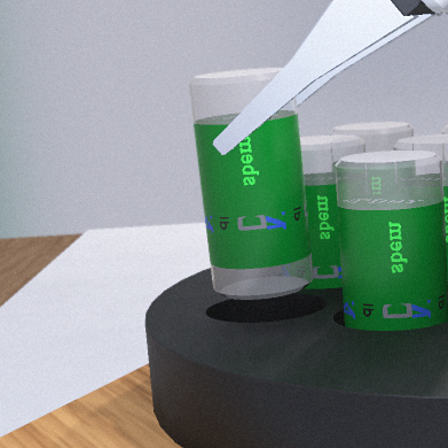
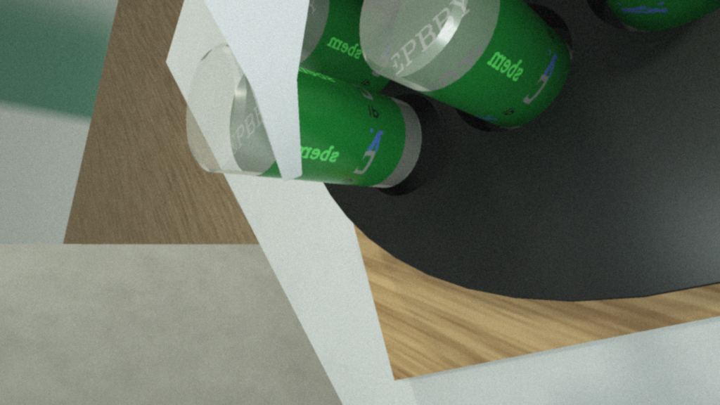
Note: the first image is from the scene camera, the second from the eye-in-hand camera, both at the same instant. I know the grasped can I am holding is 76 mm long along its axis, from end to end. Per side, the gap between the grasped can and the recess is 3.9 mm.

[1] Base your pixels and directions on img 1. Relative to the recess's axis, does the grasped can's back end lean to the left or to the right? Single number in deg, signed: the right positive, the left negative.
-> -2
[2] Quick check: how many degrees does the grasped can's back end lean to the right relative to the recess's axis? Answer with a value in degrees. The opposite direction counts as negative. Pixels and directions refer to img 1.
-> -2
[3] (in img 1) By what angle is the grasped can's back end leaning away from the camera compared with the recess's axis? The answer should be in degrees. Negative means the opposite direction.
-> -1
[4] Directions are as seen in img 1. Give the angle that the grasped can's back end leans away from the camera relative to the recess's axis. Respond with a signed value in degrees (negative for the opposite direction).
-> -1
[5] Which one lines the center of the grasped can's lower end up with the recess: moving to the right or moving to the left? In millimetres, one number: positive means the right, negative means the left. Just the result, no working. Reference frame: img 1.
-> 0
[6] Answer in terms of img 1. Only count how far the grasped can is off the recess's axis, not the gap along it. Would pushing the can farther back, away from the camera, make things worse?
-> No
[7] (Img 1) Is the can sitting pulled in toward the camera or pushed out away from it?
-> Pulled in toward the camera, 2 mm.
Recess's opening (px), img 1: (266, 307)
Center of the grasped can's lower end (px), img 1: (264, 287)
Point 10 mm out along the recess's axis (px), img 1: (264, 280)
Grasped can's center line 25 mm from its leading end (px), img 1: (256, 219)
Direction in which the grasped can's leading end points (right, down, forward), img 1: [0.08, 0.97, 0.25]
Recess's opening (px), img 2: (399, 145)
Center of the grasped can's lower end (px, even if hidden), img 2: (389, 144)
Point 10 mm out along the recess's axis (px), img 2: (383, 140)
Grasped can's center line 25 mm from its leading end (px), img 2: (344, 135)
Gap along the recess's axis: 8 mm
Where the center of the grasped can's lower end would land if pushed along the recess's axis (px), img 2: (401, 147)
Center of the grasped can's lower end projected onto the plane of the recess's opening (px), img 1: (265, 308)
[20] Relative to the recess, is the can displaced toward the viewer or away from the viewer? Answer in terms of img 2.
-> Toward the viewer
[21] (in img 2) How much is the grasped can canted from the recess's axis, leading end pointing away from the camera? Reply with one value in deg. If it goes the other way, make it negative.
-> +1
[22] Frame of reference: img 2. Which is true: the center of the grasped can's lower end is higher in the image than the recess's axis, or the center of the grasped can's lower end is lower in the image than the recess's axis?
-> Lower
